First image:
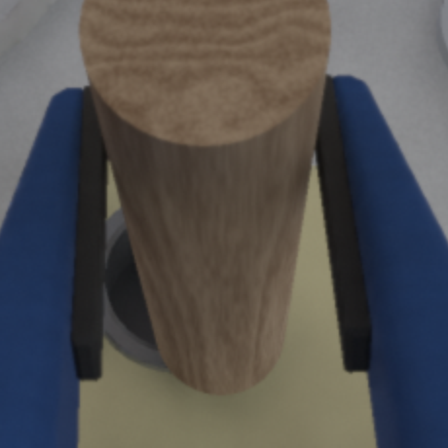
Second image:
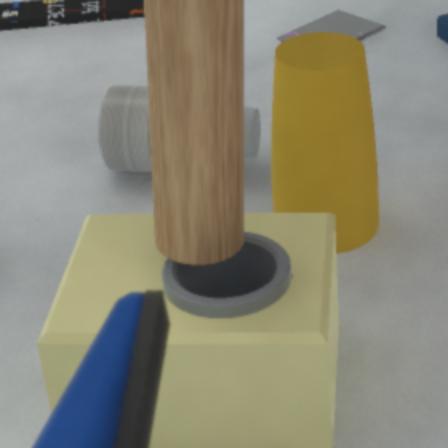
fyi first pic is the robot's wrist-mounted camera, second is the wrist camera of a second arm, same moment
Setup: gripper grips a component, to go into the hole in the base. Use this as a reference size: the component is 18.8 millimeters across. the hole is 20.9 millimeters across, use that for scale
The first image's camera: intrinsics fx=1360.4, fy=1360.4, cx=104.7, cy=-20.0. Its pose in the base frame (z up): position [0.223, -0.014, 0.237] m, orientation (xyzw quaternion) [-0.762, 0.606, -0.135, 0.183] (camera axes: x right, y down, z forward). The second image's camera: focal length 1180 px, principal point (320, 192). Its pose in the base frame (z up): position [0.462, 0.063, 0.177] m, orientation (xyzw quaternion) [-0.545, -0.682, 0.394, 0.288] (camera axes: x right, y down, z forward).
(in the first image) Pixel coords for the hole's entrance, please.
(175, 276)
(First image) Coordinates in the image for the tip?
(219, 328)
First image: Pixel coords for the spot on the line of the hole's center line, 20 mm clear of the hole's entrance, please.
(179, 239)
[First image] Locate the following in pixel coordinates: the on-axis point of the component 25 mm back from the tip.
(217, 287)
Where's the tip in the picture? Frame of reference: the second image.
(199, 239)
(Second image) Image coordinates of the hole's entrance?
(226, 265)
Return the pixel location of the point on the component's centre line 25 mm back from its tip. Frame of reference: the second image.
(197, 136)
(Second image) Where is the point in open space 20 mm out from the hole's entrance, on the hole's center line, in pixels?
(218, 183)
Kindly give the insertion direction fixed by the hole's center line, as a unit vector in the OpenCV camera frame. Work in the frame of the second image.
[0.04, 0.85, 0.52]
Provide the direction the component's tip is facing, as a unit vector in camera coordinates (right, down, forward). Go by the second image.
[-0.03, 0.85, 0.52]
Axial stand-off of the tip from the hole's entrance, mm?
1 mm
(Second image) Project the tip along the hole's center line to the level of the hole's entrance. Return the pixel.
(200, 244)
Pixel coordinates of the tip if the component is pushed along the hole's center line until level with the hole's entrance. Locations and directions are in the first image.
(219, 330)
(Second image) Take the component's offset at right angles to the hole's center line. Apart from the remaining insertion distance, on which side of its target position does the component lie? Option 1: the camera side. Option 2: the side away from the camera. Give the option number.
2
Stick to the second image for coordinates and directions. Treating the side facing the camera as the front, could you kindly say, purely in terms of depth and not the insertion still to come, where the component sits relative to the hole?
Behind it
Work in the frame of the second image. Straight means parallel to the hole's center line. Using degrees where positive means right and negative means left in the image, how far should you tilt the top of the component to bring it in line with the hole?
-4°
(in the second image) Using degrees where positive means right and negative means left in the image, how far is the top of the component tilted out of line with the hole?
4°
